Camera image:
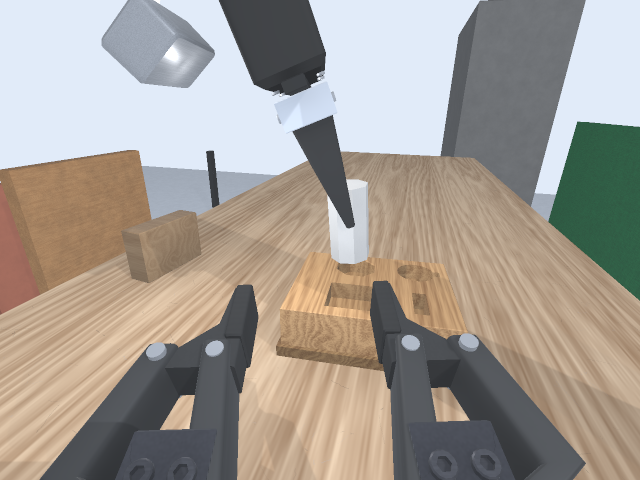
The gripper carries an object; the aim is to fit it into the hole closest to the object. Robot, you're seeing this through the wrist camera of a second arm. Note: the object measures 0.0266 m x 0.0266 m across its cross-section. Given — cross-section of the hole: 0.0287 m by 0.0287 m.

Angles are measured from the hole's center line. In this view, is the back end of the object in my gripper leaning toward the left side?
Yes
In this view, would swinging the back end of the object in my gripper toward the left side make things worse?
Yes
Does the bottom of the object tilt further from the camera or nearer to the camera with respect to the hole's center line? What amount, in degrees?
2.3° further
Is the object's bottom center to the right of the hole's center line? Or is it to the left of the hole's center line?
left
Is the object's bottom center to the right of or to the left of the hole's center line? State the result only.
left
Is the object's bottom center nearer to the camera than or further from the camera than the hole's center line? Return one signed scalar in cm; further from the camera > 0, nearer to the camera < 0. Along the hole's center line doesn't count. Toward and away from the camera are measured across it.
-1.0
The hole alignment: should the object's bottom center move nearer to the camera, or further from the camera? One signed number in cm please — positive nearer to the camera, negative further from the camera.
-1.0
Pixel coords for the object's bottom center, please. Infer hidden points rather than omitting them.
(350, 255)
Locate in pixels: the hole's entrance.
(356, 266)
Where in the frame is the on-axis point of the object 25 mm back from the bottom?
(349, 224)
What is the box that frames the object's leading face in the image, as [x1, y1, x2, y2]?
[331, 247, 368, 263]
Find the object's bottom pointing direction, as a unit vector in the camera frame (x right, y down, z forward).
[0.07, 0.91, 0.40]
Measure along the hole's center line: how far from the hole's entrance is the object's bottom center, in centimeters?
1.4 cm
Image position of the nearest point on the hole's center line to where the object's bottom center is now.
(357, 250)
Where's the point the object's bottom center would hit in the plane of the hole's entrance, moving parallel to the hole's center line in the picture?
(349, 272)
